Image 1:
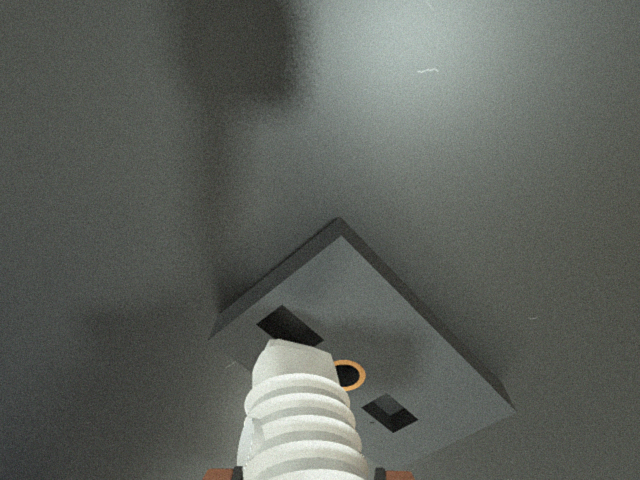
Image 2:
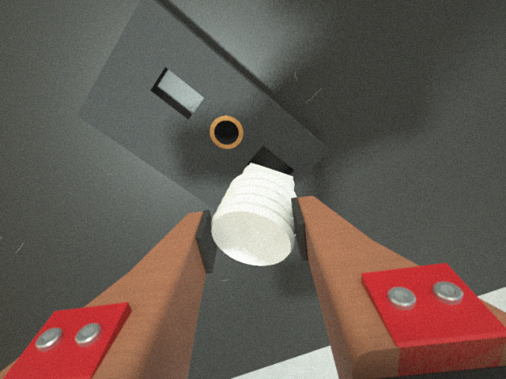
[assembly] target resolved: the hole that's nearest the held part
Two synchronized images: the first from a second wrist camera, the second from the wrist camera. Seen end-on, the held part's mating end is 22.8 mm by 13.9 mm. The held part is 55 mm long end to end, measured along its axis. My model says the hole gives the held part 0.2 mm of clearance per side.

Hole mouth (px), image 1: x=290, y=332
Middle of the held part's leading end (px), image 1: x=291, y=350
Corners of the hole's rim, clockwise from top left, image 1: x=255, y=324, x=282, y=304, x=324, y=340, x=298, y=357
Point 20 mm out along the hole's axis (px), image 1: x=284, y=373
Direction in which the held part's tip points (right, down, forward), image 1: [-0.16, -0.44, 0.89]
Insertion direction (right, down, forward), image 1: [0.02, -0.47, 0.88]
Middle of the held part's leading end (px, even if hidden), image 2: x=269, y=176
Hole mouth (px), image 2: x=270, y=167
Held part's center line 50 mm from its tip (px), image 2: x=252, y=231
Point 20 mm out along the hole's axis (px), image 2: x=272, y=181
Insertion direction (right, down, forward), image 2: [0.00, -0.42, 0.91]
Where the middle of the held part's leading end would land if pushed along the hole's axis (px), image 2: x=268, y=169
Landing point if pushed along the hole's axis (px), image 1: x=294, y=330
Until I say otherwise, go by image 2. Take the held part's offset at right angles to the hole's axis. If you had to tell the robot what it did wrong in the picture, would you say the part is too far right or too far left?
I'd say it's too far left.
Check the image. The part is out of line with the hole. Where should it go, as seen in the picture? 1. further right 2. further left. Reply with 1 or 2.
1
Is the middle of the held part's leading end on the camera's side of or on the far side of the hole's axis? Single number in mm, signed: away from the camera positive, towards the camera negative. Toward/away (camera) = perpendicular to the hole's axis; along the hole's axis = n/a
1.1
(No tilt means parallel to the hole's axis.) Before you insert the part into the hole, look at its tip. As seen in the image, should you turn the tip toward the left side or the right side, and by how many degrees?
The left side, 10 degrees
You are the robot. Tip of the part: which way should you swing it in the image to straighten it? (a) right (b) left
b
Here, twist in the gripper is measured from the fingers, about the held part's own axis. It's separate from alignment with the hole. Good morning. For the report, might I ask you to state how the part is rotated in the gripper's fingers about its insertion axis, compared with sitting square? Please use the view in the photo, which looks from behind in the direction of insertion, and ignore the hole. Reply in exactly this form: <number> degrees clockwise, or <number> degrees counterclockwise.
25 degrees clockwise
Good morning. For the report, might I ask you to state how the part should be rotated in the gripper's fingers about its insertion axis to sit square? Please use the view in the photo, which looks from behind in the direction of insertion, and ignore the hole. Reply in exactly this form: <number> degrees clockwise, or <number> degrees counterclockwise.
25 degrees counterclockwise
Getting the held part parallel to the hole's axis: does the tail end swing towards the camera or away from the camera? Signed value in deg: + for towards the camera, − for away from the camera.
1
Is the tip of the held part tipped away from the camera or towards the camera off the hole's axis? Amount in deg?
Towards, 1°
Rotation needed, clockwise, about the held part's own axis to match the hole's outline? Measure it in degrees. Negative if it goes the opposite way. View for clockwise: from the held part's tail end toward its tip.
23
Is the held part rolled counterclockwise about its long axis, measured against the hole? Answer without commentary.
Yes
